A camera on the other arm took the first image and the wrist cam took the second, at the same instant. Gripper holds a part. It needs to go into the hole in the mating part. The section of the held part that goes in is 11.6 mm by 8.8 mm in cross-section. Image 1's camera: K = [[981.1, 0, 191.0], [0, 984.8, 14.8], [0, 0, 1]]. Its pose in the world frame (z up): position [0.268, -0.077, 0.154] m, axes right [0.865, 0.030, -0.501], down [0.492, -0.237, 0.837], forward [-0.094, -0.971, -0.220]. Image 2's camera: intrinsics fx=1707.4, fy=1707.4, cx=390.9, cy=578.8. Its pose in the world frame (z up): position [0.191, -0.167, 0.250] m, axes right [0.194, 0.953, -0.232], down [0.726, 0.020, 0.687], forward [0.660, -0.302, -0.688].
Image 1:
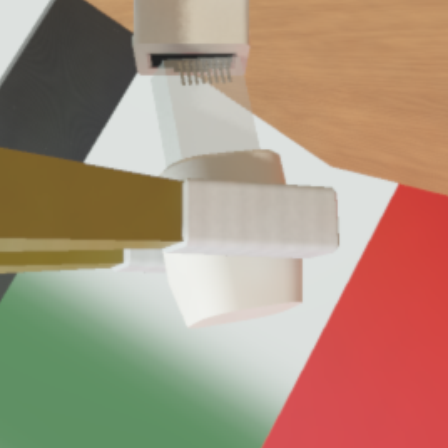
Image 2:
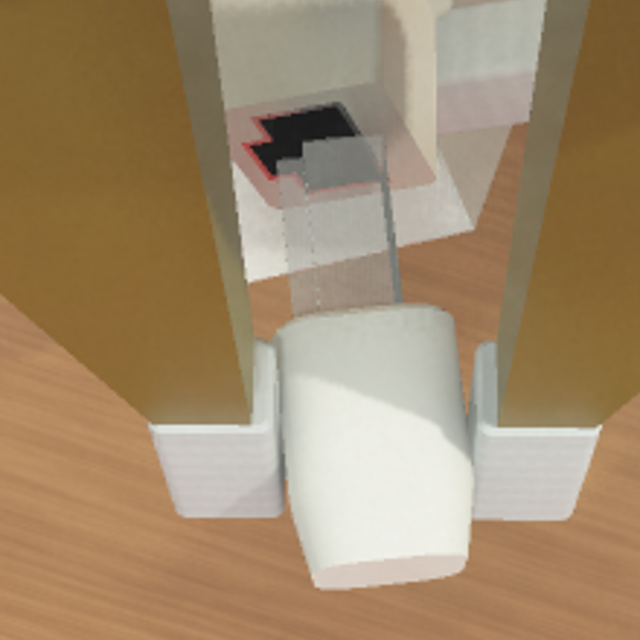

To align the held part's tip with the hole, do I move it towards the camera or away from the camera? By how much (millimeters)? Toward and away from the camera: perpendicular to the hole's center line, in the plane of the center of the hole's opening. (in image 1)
2 mm away
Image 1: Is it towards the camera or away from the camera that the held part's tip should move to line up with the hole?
Away
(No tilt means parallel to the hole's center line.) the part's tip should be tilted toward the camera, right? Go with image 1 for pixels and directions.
yes
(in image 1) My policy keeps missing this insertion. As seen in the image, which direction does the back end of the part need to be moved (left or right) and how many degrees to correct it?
Left, 11 degrees
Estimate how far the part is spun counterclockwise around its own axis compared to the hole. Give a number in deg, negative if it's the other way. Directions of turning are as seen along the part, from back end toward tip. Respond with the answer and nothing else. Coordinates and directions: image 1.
-19
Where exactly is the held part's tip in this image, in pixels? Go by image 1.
(194,66)
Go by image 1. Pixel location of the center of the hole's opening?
(191,60)
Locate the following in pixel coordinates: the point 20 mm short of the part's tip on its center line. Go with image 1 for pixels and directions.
(222,202)
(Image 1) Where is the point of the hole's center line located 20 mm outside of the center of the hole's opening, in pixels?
(191,199)
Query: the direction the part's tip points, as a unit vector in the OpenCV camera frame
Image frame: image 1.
[-0.19, -0.90, 0.39]
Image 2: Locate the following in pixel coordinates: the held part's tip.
(342,163)
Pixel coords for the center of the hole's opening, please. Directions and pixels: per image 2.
(322,150)
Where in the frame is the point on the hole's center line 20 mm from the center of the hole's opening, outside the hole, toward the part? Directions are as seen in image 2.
(318,367)
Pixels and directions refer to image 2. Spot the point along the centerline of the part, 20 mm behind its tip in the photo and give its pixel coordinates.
(369,394)
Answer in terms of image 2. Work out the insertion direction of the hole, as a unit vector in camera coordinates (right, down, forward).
[0.00, -0.95, 0.30]
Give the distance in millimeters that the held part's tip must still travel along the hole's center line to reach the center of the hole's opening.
1 mm
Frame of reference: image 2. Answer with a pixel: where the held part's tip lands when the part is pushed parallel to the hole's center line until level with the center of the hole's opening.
(342,149)
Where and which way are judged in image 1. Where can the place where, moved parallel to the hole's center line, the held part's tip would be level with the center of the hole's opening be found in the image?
(194,57)
